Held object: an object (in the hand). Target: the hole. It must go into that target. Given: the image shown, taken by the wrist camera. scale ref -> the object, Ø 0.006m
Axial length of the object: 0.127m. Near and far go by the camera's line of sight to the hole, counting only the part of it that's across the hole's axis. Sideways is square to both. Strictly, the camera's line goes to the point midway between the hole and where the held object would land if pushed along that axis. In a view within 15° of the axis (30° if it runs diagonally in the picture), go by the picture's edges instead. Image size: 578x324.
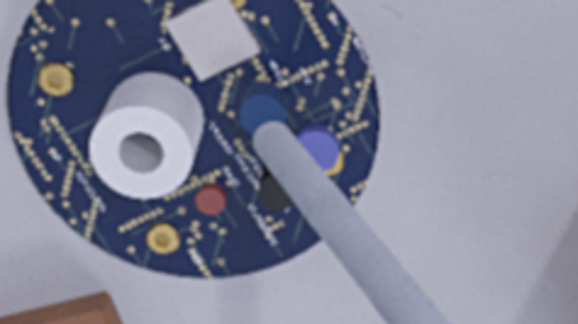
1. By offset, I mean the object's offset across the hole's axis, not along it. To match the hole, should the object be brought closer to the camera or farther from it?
Farther
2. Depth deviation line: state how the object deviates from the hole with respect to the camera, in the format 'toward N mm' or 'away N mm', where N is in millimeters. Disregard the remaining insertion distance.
toward 10 mm
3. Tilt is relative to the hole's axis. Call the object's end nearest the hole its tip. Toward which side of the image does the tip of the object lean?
Left
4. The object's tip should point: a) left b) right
b
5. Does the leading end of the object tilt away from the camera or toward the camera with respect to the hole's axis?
away
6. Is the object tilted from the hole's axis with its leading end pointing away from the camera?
yes
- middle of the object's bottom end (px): (272, 140)
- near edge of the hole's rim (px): (147, 133)
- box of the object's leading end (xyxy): [253, 121, 291, 158]
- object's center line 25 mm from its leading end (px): (318, 198)
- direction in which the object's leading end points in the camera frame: [-0.42, -0.40, 0.81]
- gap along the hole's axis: 4 mm
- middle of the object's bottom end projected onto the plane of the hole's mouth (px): (274, 130)
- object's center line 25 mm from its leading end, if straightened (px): (257, 207)
